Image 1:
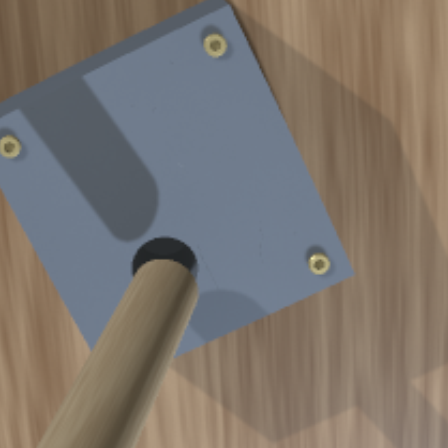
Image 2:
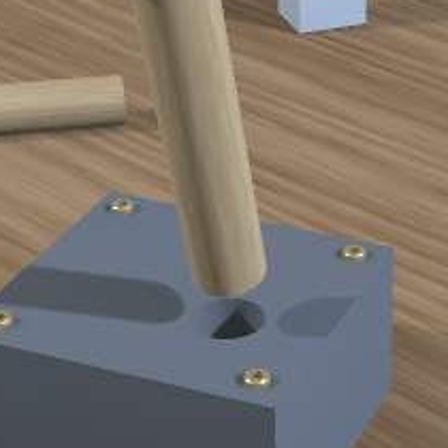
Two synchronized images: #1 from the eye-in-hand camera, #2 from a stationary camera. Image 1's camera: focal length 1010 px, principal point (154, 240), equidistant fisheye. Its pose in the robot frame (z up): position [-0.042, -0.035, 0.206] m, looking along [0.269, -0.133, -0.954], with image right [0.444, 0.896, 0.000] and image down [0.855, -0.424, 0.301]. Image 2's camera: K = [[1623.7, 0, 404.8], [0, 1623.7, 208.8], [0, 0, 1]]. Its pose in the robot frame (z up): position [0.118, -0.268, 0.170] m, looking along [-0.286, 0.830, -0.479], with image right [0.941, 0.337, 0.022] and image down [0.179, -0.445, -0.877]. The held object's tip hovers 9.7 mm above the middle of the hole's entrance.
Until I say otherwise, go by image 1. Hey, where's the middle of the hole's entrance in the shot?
(164, 268)
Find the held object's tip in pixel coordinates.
(165, 289)
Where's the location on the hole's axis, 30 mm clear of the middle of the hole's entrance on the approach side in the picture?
(166, 328)
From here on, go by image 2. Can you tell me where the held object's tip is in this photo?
(229, 270)
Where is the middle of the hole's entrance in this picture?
(227, 318)
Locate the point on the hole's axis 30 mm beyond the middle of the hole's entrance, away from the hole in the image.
(222, 158)
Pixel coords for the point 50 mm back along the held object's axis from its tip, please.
(180, 22)
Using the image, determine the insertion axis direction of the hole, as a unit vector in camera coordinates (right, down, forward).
[-0.02, 0.88, 0.48]
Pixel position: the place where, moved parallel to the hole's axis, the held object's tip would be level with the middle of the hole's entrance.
(230, 320)
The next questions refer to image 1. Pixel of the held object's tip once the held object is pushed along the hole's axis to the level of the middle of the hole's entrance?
(164, 272)
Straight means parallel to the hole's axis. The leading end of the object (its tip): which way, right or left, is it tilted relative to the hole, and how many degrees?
Right, 13°
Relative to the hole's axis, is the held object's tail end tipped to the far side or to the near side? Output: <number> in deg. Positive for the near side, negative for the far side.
-6
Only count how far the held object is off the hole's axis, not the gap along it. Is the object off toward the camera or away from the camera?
away from the camera
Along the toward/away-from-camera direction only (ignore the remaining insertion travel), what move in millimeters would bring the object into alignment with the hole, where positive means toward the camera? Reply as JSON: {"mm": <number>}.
{"mm": 0.7}
